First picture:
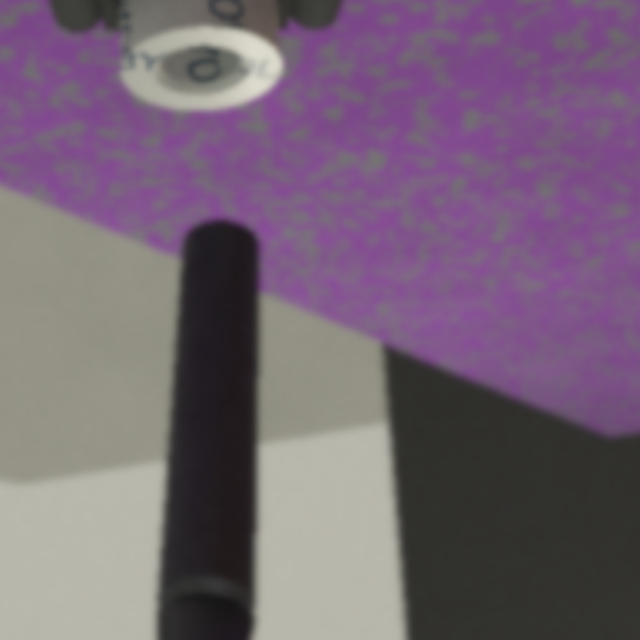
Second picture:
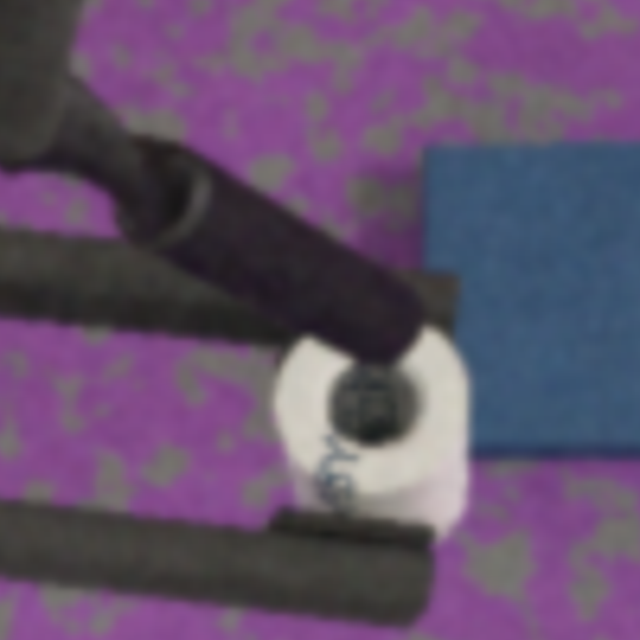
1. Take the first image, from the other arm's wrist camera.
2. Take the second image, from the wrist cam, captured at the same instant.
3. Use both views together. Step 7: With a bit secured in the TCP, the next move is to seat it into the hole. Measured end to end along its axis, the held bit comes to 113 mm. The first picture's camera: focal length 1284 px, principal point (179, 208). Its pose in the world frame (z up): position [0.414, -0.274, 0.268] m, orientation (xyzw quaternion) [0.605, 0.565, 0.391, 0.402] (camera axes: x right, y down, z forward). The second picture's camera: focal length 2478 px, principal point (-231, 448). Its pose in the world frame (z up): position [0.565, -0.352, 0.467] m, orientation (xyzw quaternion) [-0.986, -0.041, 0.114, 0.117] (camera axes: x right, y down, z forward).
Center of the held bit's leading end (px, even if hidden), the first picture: (221, 241)
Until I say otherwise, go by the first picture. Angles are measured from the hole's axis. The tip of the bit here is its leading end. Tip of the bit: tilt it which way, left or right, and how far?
4° to the left
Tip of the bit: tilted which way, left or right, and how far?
4° to the right
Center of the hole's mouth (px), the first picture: (201, 70)
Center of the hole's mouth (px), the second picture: (371, 400)
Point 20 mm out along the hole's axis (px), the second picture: (365, 348)
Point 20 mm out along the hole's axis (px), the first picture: (207, 208)
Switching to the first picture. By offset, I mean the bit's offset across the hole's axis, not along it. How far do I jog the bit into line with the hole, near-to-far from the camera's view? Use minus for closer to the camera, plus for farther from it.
-1.9 mm
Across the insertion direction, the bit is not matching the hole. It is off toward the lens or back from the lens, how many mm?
Back from the lens, 1.9 mm.
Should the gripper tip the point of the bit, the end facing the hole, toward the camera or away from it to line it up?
Toward the camera
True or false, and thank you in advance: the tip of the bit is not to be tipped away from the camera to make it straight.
True
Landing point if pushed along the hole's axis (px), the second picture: (390, 388)
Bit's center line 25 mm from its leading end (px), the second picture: (280, 264)
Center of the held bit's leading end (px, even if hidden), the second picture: (384, 324)
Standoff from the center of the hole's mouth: 23.8 mm
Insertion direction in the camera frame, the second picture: [0.26, 0.26, 0.93]
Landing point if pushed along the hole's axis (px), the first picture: (213, 77)
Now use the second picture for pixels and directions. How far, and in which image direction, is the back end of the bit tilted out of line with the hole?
22° to the left
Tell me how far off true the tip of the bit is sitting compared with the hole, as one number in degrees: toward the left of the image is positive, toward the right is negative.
-22°
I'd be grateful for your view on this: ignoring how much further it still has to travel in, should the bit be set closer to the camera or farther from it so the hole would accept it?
closer
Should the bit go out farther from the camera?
No
